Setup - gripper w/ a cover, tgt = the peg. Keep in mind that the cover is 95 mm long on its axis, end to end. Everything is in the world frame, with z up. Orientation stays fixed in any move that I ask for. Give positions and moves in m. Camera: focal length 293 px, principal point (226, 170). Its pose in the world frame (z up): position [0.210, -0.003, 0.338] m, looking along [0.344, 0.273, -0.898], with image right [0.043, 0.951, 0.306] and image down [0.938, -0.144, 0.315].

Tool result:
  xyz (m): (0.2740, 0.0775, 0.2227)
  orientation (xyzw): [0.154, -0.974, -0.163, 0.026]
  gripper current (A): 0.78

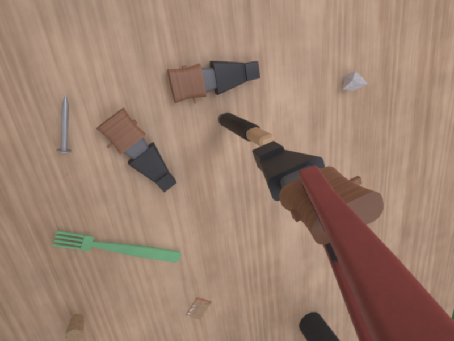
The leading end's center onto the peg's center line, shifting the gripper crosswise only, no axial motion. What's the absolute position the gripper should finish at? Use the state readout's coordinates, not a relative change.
(0.2718, 0.0907, 0.2227)
